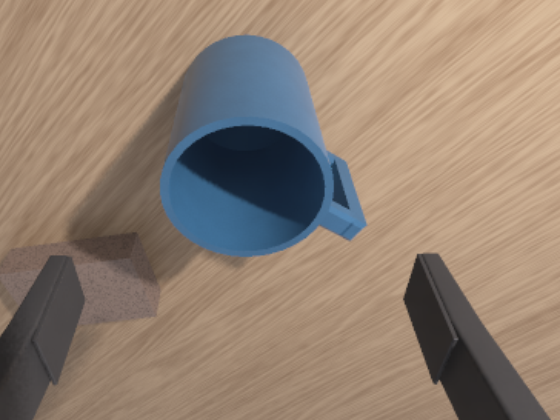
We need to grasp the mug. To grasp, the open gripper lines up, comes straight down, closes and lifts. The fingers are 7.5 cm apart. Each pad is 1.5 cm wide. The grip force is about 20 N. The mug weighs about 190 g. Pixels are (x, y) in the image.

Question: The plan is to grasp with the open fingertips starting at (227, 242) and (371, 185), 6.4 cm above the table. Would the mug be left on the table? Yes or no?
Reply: No
